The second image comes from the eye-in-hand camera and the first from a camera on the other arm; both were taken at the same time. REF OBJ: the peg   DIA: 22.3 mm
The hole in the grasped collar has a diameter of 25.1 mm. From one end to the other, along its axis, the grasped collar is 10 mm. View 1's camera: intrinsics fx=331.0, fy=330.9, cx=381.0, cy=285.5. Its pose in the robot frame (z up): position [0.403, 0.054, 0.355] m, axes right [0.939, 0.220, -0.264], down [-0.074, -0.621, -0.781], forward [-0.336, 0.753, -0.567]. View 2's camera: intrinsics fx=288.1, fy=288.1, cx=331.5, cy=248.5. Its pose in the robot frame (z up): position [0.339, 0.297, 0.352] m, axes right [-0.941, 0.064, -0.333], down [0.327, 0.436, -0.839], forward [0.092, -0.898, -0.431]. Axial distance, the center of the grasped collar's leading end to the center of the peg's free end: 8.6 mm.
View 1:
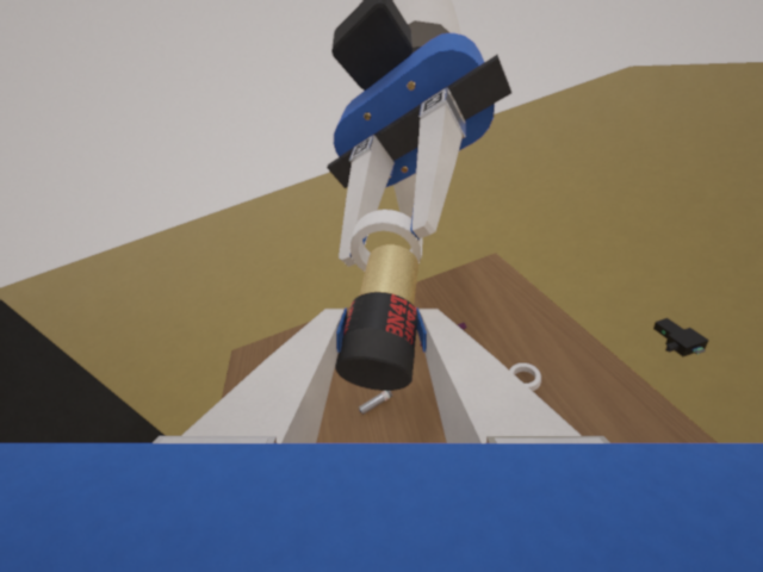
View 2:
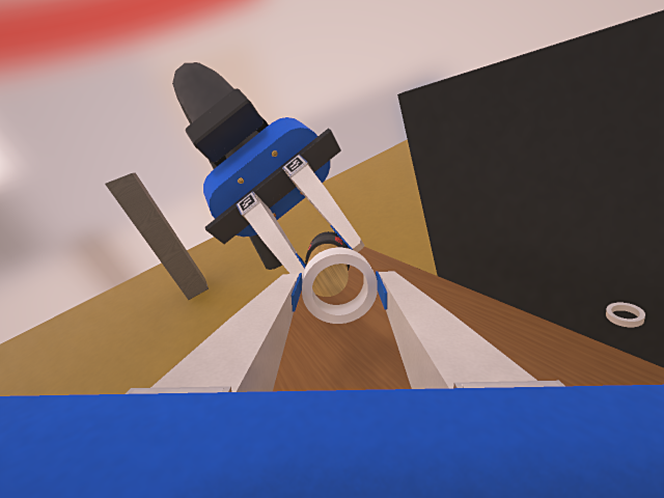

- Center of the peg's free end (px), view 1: (393,262)
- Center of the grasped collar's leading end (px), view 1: (385,252)
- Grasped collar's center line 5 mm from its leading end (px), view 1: (386,246)
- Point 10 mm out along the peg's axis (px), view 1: (396,246)
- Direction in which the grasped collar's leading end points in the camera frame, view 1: [-0.11, 0.71, -0.69]
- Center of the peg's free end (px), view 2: (326,276)
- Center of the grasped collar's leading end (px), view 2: (337,281)
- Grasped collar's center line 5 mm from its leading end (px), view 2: (338,285)
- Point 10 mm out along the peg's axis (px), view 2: (325,283)
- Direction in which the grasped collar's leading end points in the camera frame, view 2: [-0.09, -0.30, 0.95]
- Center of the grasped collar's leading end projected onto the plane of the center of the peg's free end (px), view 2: (337,275)
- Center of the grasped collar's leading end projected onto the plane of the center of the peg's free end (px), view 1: (382,266)

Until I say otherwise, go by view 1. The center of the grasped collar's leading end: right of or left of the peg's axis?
Left

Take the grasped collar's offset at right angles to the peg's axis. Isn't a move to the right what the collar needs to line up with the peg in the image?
Yes

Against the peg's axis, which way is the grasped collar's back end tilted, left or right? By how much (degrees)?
Left, 2°

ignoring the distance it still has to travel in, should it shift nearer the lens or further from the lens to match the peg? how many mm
nearer the lens, 3.7 mm

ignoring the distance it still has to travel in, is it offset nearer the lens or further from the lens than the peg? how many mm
further from the lens, 3.7 mm

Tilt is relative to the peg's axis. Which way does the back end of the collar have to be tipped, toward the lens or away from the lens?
Toward the lens

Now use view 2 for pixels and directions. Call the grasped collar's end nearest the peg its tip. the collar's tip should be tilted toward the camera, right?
no

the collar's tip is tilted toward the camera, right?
yes
